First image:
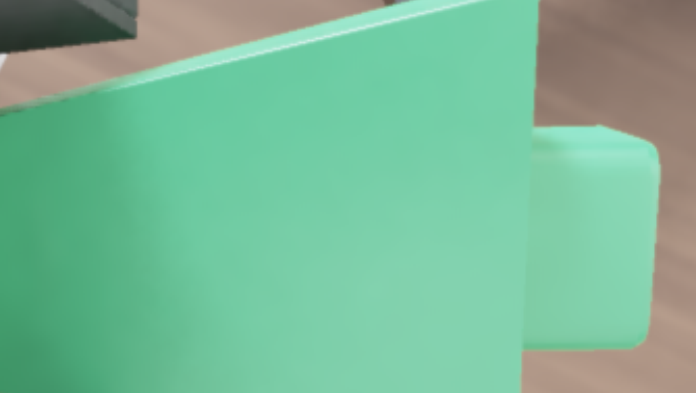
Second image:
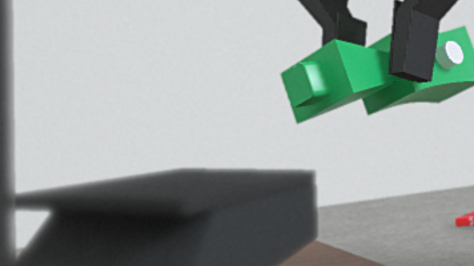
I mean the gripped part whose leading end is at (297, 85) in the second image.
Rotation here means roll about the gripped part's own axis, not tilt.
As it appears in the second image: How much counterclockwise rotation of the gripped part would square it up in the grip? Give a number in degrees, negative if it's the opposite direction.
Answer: -15.7

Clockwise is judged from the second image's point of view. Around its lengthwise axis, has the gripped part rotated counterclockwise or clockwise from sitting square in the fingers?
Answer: Counterclockwise

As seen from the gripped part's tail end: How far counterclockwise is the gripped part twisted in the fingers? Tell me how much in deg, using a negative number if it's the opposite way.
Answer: -15.7

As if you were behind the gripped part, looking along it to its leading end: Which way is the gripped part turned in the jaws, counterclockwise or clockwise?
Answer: Clockwise
